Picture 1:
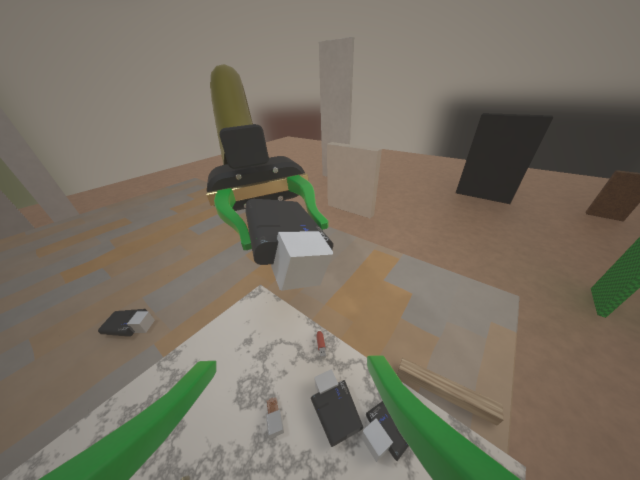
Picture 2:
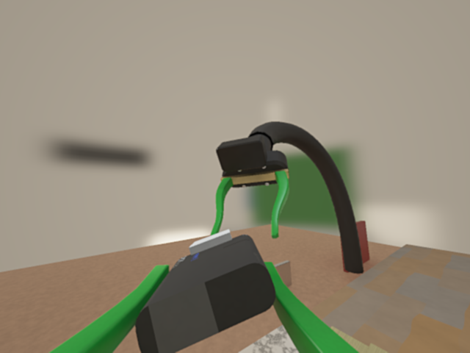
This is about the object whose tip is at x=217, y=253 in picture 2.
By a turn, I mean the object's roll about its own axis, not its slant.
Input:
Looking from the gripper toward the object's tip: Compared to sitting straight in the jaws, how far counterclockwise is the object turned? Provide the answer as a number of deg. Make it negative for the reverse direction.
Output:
19

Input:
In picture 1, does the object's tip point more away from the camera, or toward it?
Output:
Toward
